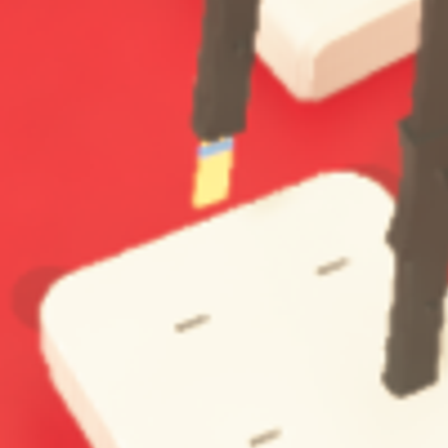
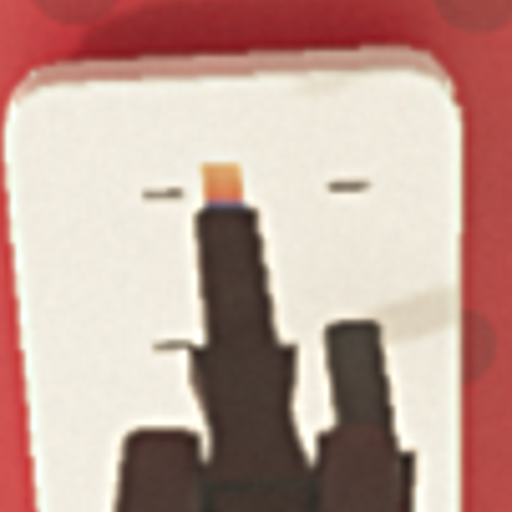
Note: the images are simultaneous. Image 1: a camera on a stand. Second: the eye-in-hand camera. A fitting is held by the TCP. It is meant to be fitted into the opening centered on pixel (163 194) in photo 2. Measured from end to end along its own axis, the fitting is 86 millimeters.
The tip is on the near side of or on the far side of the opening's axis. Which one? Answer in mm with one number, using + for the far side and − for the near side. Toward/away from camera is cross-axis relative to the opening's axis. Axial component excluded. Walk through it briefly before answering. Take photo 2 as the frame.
Photo 2: tip at [220, 166], opening at [163, 194]
Photo 1: tip at [209, 199], opening at [192, 323]
Let g be the gap along the axis, d the offset away from photo 2's camera, and s the offset to the right in photo 2
s ≈ 5.4 mm
In photo 2 it looks -2.8 mm out along the axis: 0.4 g + 0.92 d - 0.03 s = -2.8
In photo 1 it looks 14.0 mm out along the axis: 0.58 g - 0.71 d + 0.41 s = 14.0
Solving: g = 11.0 mm, d = -7.6 mm
So: -7.6
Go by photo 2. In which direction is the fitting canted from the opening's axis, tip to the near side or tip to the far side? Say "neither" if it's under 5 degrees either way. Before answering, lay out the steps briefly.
Tip at [220, 166]
50 mm back along its center line: [250, 425]
If it were straight, that would be at [229, 428]
The difference has a component of 2.4 px to the near side
At about 11.67 px/mm, that's 2.4 / 11.67 = 0.2 mm
Its back end leans asin(0.2 / 50) = 0° that way
So: neither
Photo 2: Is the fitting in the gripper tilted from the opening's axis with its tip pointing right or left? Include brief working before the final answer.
Tip at [220, 166]
50 mm back along its center line: [250, 425]
If it were straight, that would be at [229, 428]
The difference has a component of 21.5 px right
At about 13.37 px/mm, that's 21.5 / 13.37 = 1.6 mm
Its back end leans asin(1.6 / 50) = 2° that way, so its tip points left
So: left
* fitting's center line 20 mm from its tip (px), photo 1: [222, 89]
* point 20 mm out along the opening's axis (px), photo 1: [200, 217]
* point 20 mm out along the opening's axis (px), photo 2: [162, 282]
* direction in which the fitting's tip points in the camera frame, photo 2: [-0.06, -0.46, 0.88]
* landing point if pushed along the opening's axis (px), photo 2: [218, 122]
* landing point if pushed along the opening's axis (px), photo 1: [205, 256]
